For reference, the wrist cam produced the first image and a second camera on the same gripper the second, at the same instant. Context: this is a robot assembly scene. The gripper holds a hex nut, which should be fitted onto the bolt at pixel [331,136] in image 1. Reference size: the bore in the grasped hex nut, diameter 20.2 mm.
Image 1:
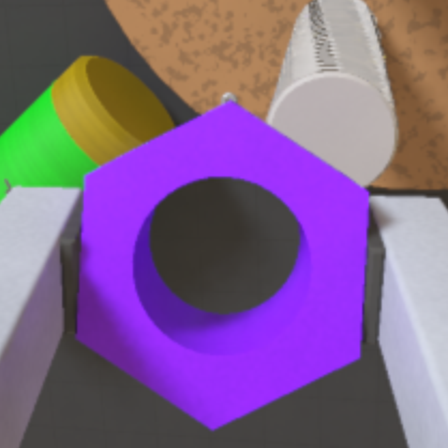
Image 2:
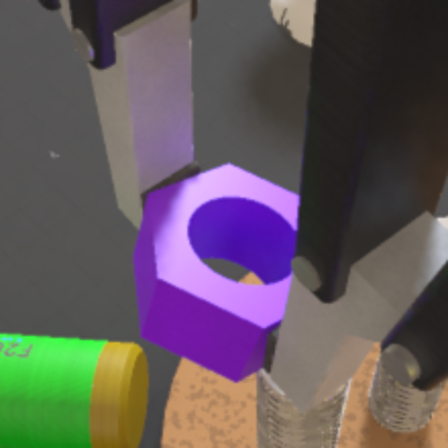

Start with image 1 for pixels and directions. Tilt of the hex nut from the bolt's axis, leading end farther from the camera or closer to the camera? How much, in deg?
Farther, 16.7°

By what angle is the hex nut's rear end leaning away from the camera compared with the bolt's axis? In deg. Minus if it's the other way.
-16.7

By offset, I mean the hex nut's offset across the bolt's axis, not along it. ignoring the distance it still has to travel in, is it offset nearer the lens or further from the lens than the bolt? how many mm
further from the lens, 12 mm

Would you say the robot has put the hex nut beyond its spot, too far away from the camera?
Yes

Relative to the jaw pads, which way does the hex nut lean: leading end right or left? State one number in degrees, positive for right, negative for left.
0.0

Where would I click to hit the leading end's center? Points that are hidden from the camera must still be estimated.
[224, 238]

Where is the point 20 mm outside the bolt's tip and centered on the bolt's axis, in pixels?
[329, 188]

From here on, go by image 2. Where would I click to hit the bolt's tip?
[304, 359]

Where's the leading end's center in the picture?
[221, 299]

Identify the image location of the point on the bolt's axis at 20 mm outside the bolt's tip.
[310, 305]

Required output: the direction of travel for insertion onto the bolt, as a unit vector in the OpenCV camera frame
[0.05, 0.55, 0.84]

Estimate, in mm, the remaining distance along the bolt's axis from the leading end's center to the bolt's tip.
16 mm

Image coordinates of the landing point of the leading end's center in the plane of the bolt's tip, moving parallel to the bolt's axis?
[224, 342]

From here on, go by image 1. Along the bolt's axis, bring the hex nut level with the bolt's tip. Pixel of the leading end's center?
[238, 192]

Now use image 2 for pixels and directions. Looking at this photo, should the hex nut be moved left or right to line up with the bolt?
It should be moved right.

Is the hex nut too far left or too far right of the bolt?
left

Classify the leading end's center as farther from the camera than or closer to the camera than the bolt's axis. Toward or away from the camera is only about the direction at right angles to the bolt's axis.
Farther

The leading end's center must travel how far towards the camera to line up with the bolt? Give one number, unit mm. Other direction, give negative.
4
